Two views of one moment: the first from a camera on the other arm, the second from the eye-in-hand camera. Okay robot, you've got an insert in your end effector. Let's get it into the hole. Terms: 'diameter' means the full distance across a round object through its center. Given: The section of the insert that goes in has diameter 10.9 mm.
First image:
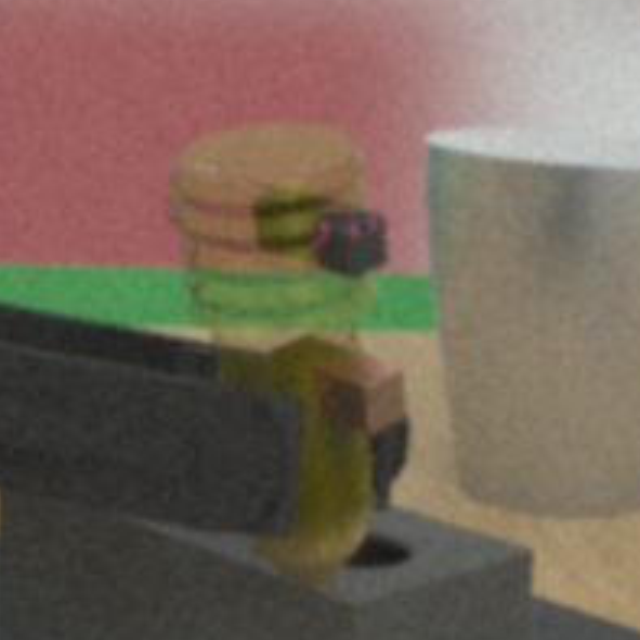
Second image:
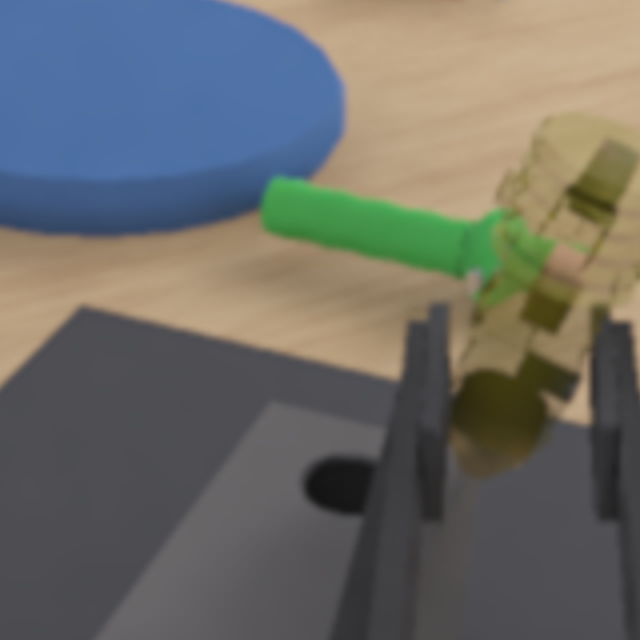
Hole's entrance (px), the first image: (357, 549)
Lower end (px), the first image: (313, 573)
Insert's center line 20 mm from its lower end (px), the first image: (292, 389)
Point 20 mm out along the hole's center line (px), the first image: (366, 363)
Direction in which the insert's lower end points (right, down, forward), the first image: [0.04, 0.89, 0.45]
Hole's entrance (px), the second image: (351, 483)
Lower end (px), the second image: (475, 465)
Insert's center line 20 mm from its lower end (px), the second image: (536, 328)
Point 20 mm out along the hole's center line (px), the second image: (361, 336)
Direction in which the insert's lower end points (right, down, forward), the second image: [-0.35, 0.79, 0.51]
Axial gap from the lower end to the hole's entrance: 1.9 mm
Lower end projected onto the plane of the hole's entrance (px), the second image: (474, 478)
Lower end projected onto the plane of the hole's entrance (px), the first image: (312, 591)
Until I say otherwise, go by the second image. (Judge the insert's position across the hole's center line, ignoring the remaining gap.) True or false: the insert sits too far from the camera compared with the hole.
True
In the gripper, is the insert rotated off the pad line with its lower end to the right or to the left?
Left
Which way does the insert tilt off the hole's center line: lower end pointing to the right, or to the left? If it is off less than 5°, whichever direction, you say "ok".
Left
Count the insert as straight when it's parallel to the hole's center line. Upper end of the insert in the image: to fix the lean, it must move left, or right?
left
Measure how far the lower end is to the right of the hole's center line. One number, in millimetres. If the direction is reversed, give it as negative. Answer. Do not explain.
14.1
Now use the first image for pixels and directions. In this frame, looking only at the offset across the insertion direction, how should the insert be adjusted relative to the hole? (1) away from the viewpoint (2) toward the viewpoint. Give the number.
1
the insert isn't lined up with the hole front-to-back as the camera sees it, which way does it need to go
back, away from the camera
